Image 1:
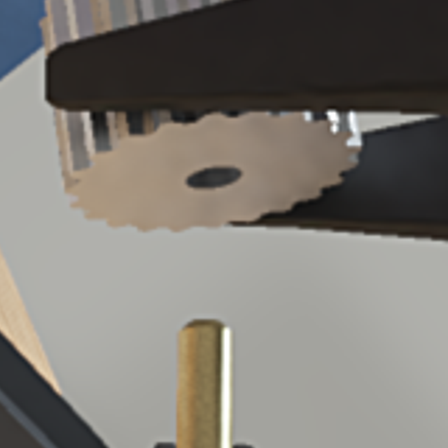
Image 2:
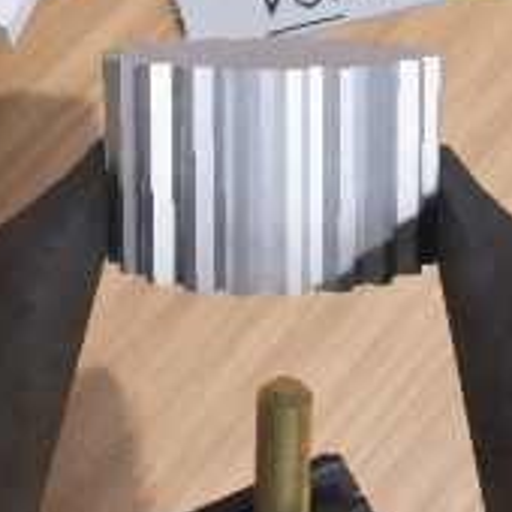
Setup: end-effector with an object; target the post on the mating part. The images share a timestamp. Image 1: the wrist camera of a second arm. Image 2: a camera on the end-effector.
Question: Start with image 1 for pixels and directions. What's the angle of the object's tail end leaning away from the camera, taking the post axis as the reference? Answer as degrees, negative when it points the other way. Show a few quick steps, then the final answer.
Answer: Leading end at (213, 178)
10 mm back along its center line: (198, 81)
If it were straight, that would be at (215, 80)
The difference has a component of 0.6 px further from the camera
At about 4.58 px/mm, that's 0.6 / 4.58 = 0.1 mm
Its tail end leans asin(0.1 / 10) = 1° that way, so its leading end points nearer to the camera
Answer: 1

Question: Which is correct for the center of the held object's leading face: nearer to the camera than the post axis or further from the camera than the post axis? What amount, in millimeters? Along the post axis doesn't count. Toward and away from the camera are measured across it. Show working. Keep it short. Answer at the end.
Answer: Image 1: leading end at (213, 178), post at (205, 322)
Image 2: leading end at (272, 250), post at (285, 384)
Let g be the gap along the axis, d the offset away from image 1's camera, and s the offset to the right in image 1
s ≈ 0.6 mm
In image 1 it looks 13.9 mm out along the axis: 0.97 g - 0.25 d = 13.9
In image 2 it looks -1.6 mm across the axis (right is positive): 0.96 d + 0.29 s = -1.6
Solving: g = 13.9 mm, d = -1.8 mm
Answer: Nearer, 1.8 mm

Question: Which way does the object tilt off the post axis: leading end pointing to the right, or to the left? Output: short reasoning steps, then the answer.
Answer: Leading end at (213, 178)
10 mm back along its center line: (198, 81)
If it were straight, that would be at (215, 80)
The difference has a component of 16.8 px to the left
At about 10.24 px/mm, that's 16.8 / 10.24 = 1.6 mm
Its tail end leans asin(1.6 / 10) = 9° that way, so its leading end points to the right
Answer: Right

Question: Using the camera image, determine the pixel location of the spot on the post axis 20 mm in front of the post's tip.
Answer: (208, 125)

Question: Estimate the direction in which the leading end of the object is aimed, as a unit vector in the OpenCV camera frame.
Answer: [0.15, 0.98, -0.15]

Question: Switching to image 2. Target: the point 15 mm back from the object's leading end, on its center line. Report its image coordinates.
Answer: (272, 79)

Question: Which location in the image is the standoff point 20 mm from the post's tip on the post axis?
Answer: (293, 180)

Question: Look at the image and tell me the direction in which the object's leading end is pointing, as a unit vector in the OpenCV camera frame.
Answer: [0.00, 0.99, 0.17]

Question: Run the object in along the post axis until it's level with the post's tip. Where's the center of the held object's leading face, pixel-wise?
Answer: (268, 390)

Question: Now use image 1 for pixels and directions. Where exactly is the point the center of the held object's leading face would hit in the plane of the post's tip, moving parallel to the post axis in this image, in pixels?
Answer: (212, 318)
